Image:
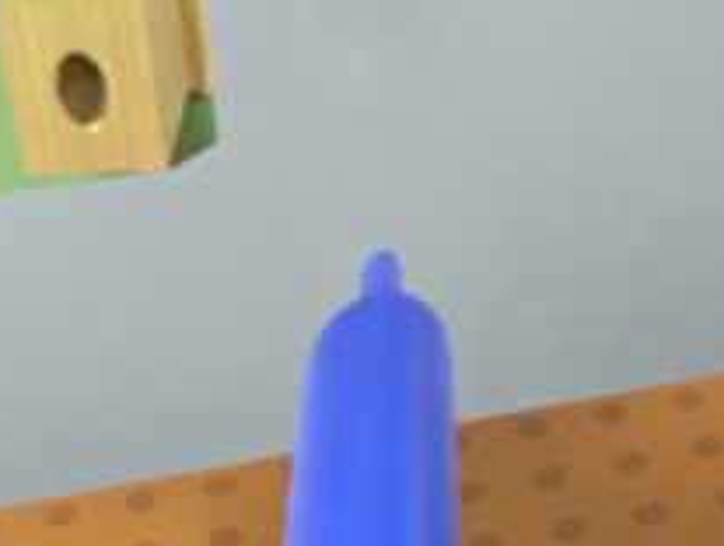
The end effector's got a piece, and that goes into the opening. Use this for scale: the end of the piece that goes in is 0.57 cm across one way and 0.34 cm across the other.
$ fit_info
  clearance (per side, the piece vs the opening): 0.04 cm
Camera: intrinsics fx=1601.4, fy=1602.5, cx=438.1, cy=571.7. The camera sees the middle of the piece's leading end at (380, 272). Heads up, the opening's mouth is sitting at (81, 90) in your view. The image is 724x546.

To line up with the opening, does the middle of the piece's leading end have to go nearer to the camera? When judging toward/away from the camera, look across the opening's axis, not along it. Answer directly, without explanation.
yes
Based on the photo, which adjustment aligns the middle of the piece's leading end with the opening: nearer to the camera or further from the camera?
nearer
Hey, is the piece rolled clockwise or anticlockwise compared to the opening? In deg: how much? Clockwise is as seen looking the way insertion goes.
clockwise, 16°
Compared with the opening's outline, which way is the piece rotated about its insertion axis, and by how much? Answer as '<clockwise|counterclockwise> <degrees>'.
clockwise 16
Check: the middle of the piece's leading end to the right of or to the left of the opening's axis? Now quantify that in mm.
right, 27 mm
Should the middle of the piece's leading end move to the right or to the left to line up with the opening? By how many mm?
left, 27 mm
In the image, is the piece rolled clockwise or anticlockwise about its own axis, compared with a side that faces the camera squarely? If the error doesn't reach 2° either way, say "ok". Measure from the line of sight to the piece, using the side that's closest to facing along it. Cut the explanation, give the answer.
clockwise
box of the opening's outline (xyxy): [55, 52, 107, 127]
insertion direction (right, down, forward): [-0.01, -0.64, 0.77]
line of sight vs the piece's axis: 29°
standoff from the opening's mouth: 11 mm
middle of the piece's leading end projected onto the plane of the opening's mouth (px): (382, 212)
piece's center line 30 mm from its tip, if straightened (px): (372, 493)
